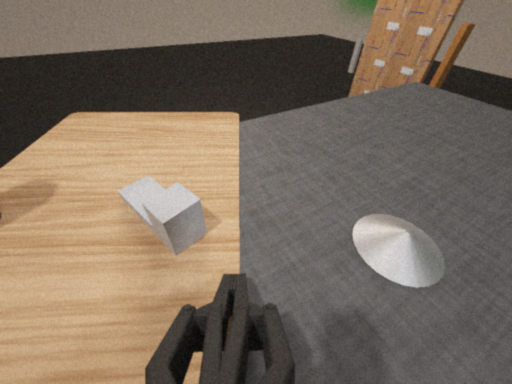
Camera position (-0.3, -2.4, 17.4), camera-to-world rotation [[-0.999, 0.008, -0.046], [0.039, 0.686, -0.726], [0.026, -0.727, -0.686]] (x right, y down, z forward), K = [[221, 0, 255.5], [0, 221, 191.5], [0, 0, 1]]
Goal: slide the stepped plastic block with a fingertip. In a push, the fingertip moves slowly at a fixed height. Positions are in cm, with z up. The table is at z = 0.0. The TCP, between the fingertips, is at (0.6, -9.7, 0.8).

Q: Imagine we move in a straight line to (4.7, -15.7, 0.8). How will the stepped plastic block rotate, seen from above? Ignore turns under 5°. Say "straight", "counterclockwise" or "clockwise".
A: counterclockwise
